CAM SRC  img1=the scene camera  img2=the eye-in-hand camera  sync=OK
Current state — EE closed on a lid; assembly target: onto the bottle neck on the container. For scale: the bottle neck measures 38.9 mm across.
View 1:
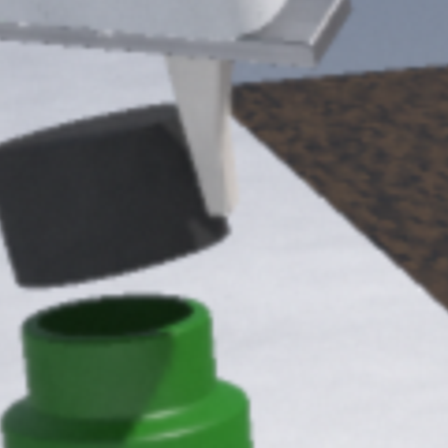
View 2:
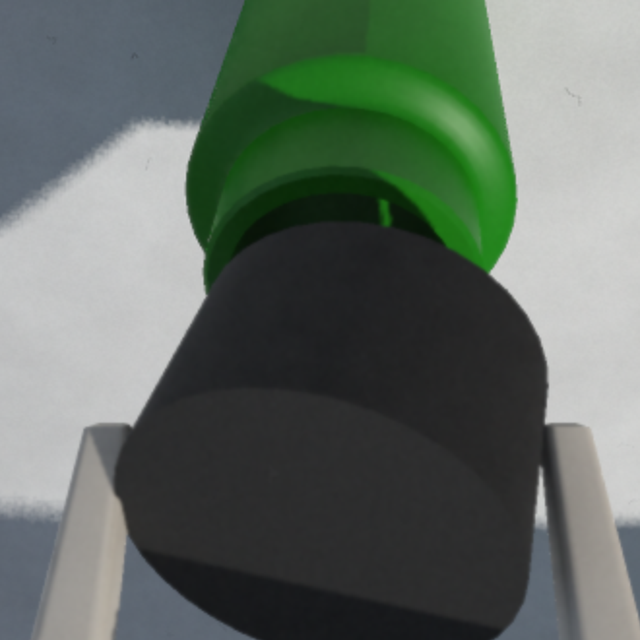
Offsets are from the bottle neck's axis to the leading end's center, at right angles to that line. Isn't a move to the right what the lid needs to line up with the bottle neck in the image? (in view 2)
No
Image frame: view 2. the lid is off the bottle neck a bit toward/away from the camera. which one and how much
away, 1 mm
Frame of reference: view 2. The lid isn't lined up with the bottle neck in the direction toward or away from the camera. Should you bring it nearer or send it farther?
Nearer
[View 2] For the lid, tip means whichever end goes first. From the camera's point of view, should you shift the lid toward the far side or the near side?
The near side
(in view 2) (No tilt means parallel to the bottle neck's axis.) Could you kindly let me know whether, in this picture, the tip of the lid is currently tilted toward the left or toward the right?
The tip is tilted toward the right.
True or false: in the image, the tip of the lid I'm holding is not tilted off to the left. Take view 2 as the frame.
True
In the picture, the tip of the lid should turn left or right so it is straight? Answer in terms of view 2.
left
